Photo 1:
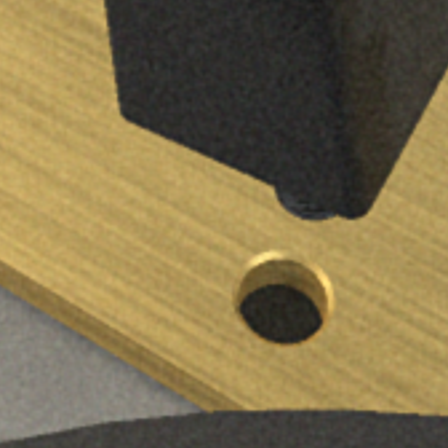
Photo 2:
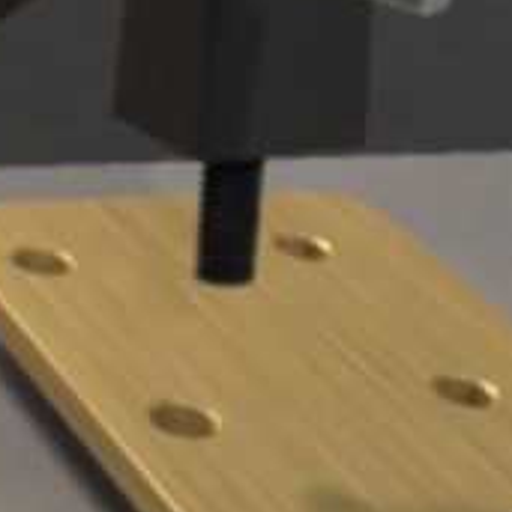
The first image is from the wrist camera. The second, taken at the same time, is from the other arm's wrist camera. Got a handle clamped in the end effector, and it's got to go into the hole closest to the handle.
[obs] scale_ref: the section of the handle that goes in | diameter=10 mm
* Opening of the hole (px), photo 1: (283, 297)
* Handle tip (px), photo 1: (315, 184)
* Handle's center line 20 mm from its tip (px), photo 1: (300, 78)
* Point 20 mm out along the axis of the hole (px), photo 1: (295, 211)
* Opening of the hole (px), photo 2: (183, 418)
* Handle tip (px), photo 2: (223, 277)
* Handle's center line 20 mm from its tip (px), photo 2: (234, 150)
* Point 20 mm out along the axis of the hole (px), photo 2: (207, 311)
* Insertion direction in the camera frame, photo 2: [-0.16, 0.79, 0.59]
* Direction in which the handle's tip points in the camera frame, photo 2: [-0.04, 0.86, 0.50]
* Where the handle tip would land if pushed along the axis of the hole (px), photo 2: (190, 424)
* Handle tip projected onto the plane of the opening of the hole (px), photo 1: (297, 304)
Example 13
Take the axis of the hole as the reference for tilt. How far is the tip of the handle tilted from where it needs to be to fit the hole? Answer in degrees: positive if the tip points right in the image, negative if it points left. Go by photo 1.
+9°
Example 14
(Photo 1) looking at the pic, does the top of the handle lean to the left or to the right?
left
